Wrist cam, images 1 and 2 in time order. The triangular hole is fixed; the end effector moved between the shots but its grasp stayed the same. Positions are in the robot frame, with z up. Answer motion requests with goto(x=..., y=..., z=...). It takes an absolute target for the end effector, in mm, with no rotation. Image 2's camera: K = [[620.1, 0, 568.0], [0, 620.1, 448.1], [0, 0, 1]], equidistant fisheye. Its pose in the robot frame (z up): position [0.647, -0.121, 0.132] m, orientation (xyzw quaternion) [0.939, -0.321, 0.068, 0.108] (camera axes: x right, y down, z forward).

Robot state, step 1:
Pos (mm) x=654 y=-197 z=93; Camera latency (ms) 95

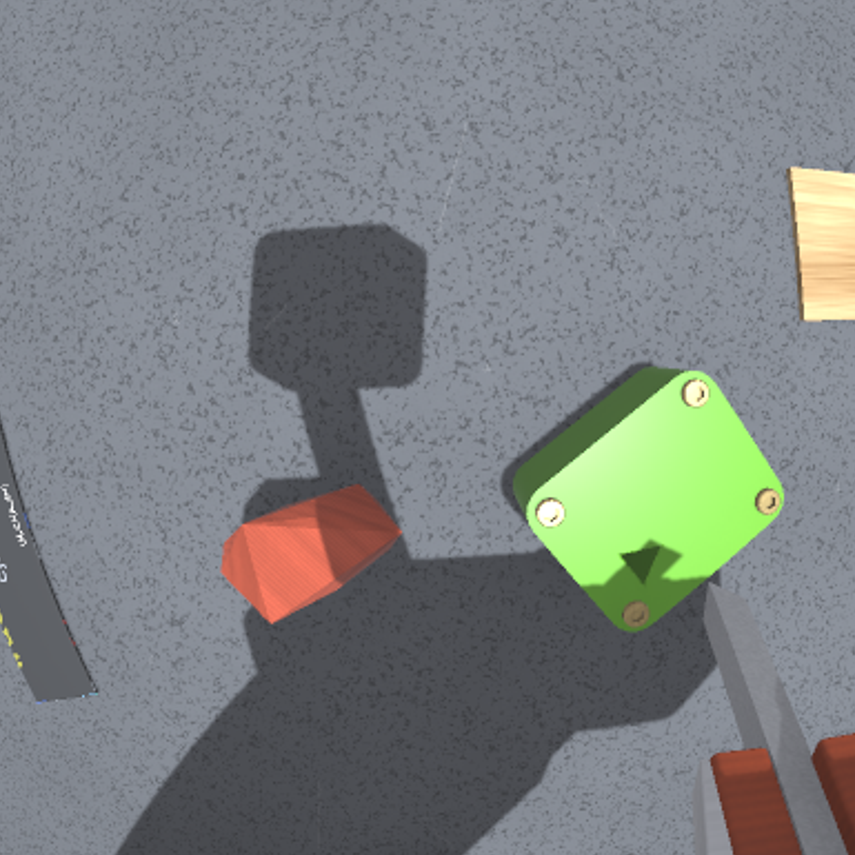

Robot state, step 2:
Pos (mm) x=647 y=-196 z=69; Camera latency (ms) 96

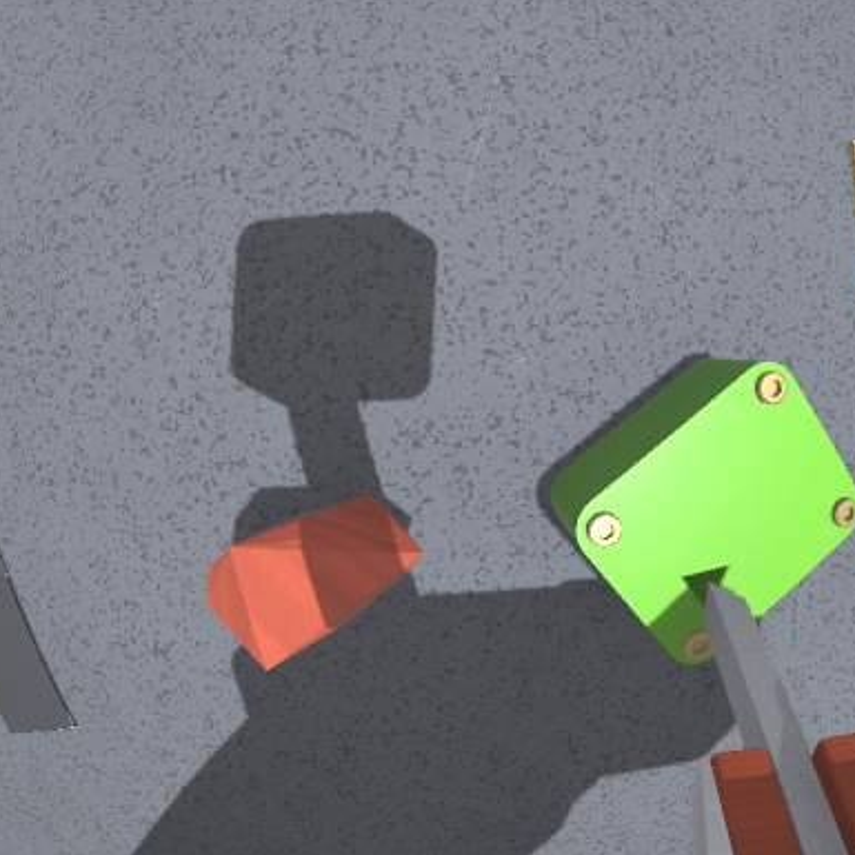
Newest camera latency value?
96 ms
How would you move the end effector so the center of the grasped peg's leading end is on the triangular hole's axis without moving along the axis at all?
goto(x=647, y=-193, z=69)
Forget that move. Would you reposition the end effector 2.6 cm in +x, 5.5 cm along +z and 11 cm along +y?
goto(x=673, y=-86, z=124)
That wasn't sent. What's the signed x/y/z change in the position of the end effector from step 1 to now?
x=-7 y=1 z=-24
